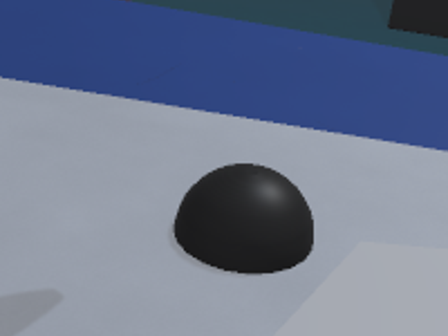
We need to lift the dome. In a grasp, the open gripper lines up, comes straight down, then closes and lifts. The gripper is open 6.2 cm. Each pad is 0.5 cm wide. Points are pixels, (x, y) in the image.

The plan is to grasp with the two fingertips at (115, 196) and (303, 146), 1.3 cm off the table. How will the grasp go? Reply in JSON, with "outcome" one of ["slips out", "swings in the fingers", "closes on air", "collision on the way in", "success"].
{"outcome": "slips out"}
